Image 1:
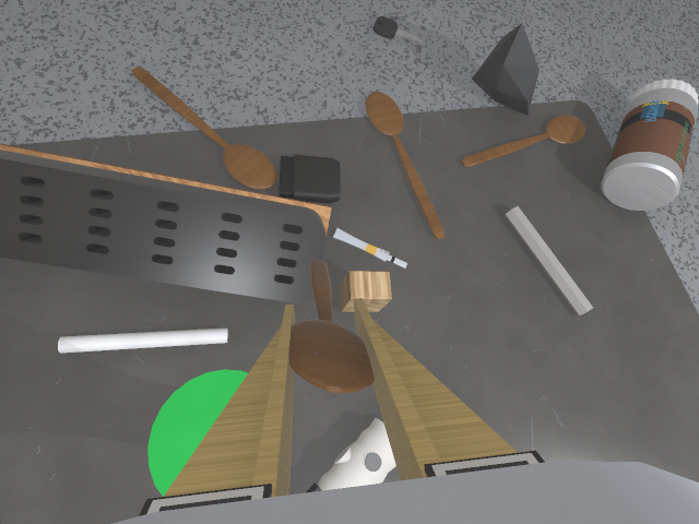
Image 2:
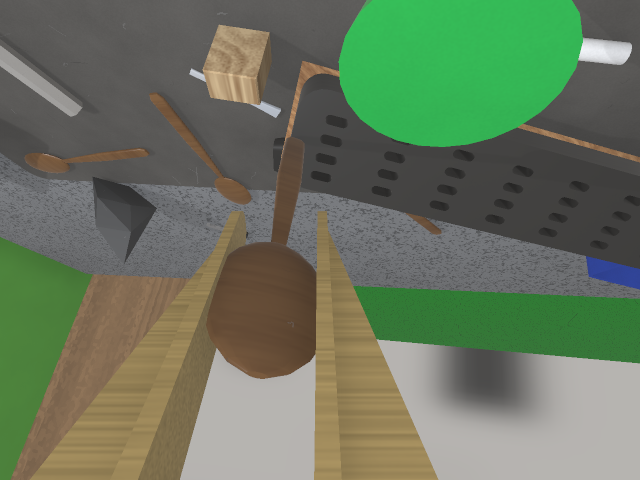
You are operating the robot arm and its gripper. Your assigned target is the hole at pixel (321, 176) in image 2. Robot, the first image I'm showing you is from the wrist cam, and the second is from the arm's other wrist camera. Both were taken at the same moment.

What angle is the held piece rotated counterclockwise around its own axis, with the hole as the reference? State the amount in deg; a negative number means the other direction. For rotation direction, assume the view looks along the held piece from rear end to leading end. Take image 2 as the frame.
-4

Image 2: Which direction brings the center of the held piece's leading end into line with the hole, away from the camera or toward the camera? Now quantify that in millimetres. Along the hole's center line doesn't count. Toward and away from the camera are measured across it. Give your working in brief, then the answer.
Leading end at [295, 139], hole at [321, 176]
Gap along the axis ≈ 0.2 mm
Pushed straight in, it lands at [295, 139]
Its miss has a component of 34.7 px toward the camera
Scale that way ≈ 2.03 px/mm
Offset = 34.7 / 2.03 = 17.1 mm
Final answer: away, 17.1 mm

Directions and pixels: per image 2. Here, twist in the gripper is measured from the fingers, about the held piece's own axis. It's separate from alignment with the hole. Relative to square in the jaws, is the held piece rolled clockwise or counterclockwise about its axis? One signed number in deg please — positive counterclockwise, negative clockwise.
-19
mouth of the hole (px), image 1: [292, 229]
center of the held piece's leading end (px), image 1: [317, 261]
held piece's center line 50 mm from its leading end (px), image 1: [321, 289]
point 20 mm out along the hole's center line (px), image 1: [291, 235]
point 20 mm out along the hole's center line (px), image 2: [321, 194]
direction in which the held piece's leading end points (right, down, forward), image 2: [0.00, -0.54, 0.84]
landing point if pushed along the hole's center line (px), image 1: [317, 261]
